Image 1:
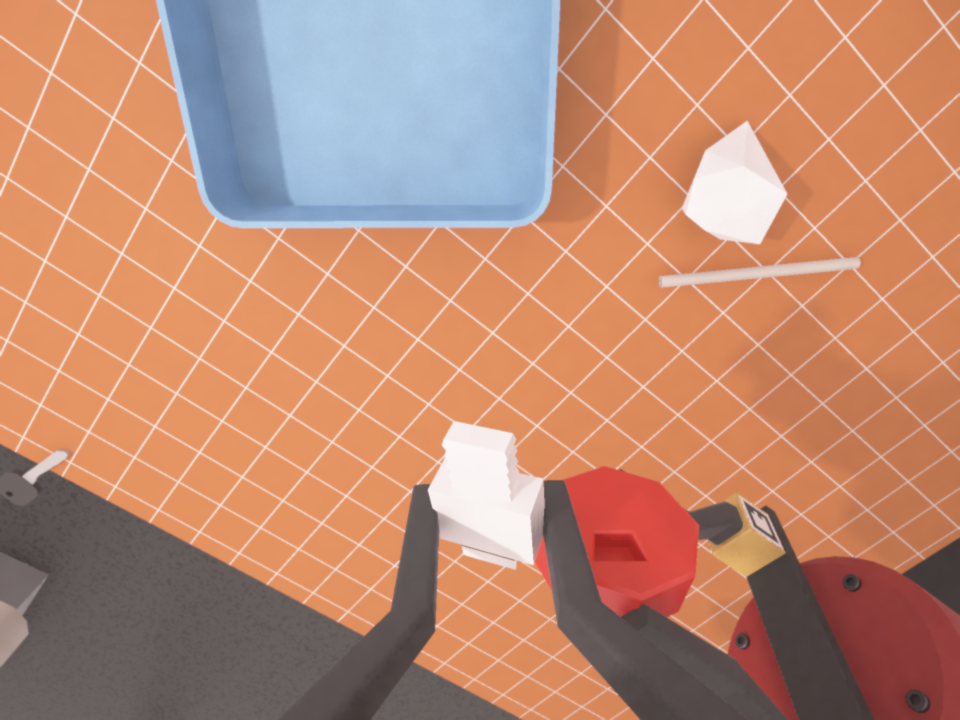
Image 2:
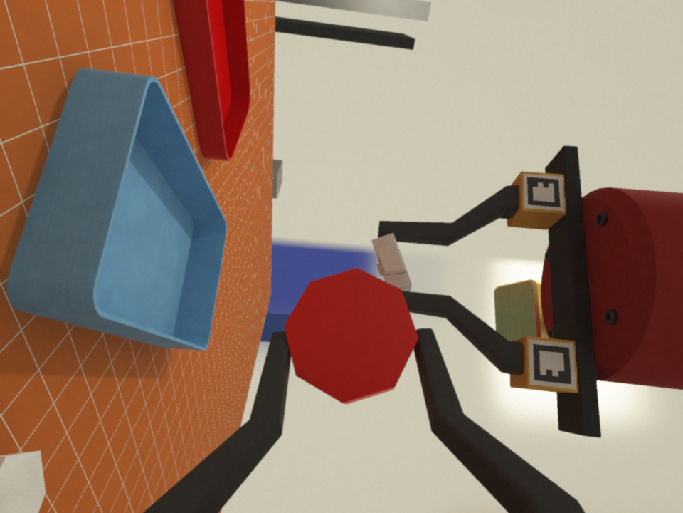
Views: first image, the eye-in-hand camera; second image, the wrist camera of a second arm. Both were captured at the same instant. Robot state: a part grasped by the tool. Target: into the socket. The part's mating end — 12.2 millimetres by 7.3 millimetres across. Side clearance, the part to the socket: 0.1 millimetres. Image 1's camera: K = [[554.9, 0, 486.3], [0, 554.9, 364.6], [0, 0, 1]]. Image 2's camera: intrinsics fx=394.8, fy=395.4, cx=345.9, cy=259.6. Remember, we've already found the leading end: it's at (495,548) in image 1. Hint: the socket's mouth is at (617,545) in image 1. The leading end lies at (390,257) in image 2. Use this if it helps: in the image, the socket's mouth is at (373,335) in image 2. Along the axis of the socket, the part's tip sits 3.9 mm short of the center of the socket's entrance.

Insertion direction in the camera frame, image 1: [-0.05, 0.80, 0.59]
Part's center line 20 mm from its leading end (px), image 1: (486,493)

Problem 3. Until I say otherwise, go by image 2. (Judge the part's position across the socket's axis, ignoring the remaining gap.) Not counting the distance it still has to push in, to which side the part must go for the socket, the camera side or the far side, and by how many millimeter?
To the camera side, 29.1 mm.
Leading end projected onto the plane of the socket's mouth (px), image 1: (494,559)

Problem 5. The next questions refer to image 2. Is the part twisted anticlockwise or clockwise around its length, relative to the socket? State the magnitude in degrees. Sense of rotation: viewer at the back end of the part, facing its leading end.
23 degrees clockwise

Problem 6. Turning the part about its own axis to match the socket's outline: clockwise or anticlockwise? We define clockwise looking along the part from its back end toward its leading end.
Anticlockwise
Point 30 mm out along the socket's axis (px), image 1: (645,455)
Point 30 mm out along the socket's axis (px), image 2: (374,348)
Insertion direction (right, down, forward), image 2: [-0.08, -0.36, -0.93]
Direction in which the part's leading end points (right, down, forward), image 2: [-0.15, -0.22, -0.96]

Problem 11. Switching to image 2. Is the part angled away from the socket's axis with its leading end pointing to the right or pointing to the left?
Left

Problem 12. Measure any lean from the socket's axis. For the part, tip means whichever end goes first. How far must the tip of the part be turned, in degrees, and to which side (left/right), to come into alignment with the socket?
4 degrees, right

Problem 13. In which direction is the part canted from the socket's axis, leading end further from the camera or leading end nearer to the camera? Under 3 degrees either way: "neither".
Nearer

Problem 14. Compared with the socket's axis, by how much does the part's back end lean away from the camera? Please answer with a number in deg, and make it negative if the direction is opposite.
8
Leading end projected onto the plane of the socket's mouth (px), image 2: (390,253)
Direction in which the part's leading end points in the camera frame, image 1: [0.09, 0.76, 0.64]

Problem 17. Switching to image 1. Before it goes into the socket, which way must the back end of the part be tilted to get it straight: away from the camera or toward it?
The back end must be tilted 6° away from the camera.

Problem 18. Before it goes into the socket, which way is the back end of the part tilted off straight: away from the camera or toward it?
The back end is tilted 6° toward the camera.
